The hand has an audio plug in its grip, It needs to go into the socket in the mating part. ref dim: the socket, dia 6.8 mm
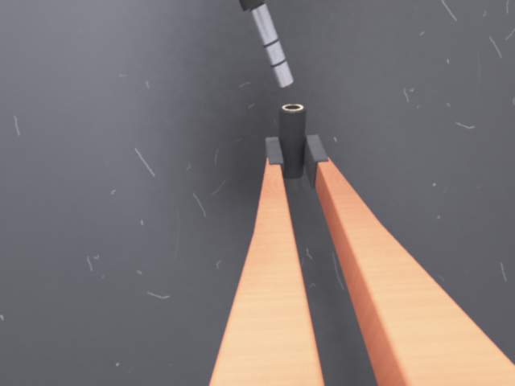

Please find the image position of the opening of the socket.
(292, 107)

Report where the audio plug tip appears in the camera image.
(287, 85)

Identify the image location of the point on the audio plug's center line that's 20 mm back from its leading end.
(267, 34)

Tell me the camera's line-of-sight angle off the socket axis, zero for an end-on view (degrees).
73

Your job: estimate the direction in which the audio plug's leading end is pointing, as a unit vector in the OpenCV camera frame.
[0.41, 0.76, 0.51]

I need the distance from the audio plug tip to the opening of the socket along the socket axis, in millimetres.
9.0

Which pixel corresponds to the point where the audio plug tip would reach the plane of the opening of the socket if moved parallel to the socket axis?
(286, 108)

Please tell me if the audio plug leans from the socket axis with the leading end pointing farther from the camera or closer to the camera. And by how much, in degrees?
3° farther

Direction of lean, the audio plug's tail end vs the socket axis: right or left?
Left

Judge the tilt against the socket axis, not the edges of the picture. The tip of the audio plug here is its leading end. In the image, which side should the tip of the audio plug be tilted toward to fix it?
Left

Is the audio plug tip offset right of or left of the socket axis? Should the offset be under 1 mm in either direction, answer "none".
Left

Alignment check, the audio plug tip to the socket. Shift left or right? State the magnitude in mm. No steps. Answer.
2.5 mm right
